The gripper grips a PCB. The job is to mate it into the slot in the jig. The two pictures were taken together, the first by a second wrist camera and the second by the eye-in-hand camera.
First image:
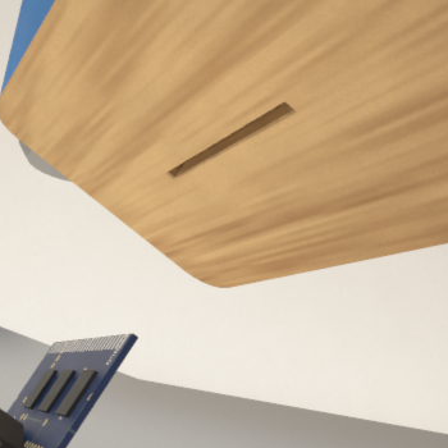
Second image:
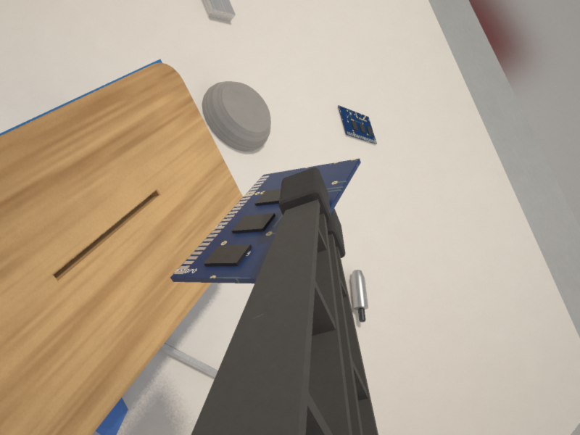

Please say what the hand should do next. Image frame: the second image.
It's lined up and straight, so slide it straight in.
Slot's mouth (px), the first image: [220, 146]
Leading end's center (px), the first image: [90, 339]
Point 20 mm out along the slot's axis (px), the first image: [178, 209]
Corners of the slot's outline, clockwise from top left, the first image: [166, 173], [284, 103], [293, 111], [174, 178]
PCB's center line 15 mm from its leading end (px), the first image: [55, 391]
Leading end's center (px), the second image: [224, 220]
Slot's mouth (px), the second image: [113, 230]
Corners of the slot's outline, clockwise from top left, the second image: [53, 275], [156, 190], [159, 195], [58, 280]
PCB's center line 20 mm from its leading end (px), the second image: [275, 215]
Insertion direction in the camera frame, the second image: [-0.83, 0.09, 0.55]
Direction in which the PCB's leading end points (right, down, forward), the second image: [-0.83, 0.09, 0.55]
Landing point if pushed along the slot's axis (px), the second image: [114, 230]
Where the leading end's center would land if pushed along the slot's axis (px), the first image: [219, 145]
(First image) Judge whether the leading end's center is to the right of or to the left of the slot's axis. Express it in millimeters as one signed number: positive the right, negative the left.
-0.3
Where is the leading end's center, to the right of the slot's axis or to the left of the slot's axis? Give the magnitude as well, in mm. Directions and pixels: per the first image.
0.3 mm left
